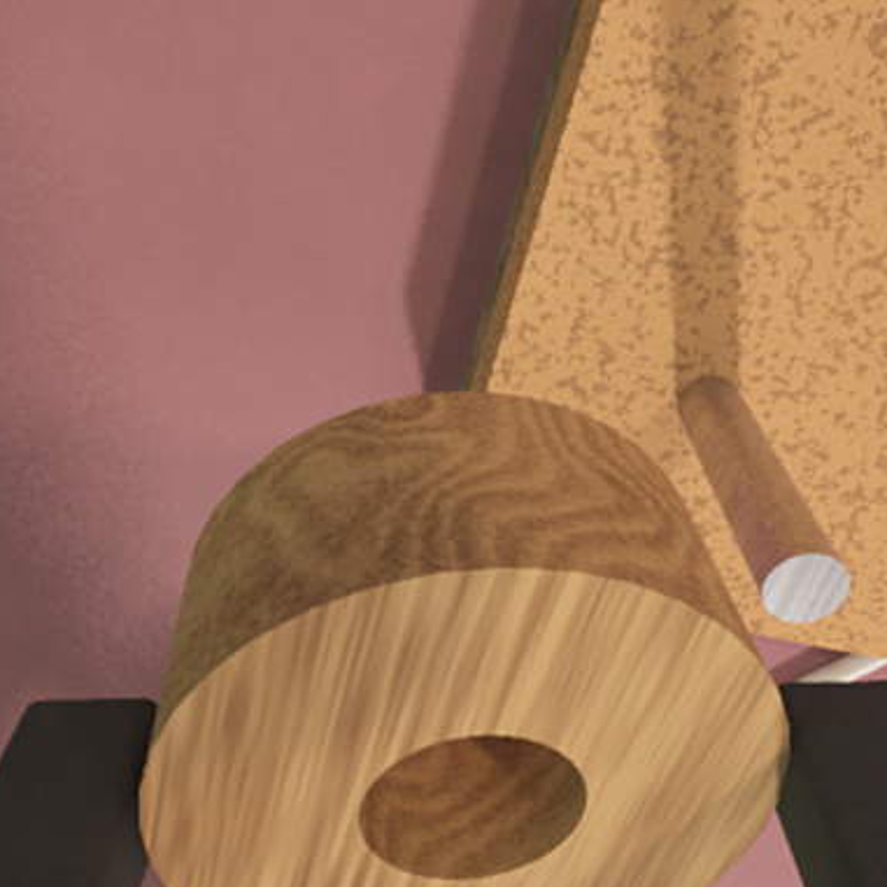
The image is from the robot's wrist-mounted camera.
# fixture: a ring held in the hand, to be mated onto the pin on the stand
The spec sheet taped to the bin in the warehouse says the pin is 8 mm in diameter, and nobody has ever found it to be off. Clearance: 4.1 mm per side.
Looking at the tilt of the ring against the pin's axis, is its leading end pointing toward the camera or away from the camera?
Toward
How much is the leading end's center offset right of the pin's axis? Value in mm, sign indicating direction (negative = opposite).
-32
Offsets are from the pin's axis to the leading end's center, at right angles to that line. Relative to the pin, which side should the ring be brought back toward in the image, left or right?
Right
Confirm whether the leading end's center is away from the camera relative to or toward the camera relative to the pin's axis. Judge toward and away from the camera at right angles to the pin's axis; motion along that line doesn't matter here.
Toward
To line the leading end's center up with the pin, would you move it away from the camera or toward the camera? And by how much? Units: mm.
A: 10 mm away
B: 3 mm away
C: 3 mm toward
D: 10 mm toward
A
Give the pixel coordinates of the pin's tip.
(806,589)
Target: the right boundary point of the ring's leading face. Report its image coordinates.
(695,535)
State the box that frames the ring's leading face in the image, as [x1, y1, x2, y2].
[185, 389, 697, 771]
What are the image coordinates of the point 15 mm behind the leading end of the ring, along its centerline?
(466,752)
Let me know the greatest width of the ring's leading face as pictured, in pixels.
514 px
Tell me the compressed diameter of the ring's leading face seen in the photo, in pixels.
377 px
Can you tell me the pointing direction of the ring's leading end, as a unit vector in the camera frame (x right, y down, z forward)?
[-0.10, -0.49, 0.86]
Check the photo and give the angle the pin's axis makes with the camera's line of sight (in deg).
44°
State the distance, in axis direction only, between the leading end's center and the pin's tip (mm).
3 mm
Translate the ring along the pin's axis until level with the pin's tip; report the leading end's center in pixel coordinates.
(448,586)
